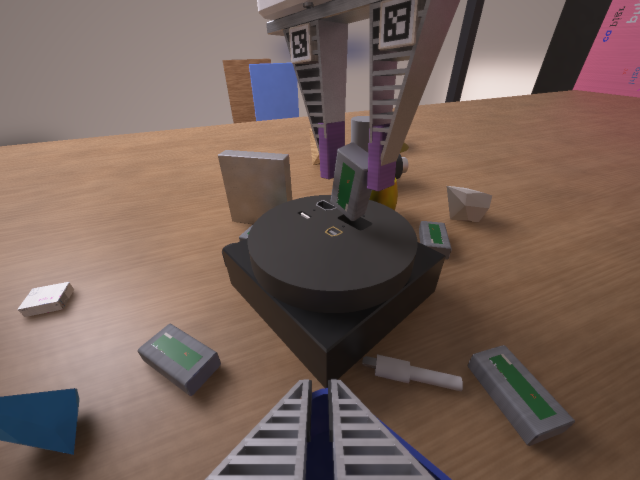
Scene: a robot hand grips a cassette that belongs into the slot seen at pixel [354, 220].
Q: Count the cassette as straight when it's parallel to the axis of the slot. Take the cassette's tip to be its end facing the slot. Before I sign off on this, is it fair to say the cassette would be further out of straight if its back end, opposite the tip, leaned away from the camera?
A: No
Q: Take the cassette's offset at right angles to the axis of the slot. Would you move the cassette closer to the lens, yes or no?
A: No
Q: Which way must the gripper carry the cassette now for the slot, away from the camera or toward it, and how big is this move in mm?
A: Away from the camera, 5.7 mm.
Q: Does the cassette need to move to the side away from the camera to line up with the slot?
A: Yes
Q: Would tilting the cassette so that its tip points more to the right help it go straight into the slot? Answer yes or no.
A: yes
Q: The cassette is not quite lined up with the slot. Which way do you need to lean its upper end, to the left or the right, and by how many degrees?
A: To the left, 7°
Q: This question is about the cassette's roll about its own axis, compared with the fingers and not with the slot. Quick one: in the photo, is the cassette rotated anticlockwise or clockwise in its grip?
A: It's rotated clockwise in its grip.
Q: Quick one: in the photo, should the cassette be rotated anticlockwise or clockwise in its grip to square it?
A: It should be rotated anticlockwise in its grip.
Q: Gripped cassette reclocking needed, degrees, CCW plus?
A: +6°
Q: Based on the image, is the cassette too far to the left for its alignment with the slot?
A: Yes
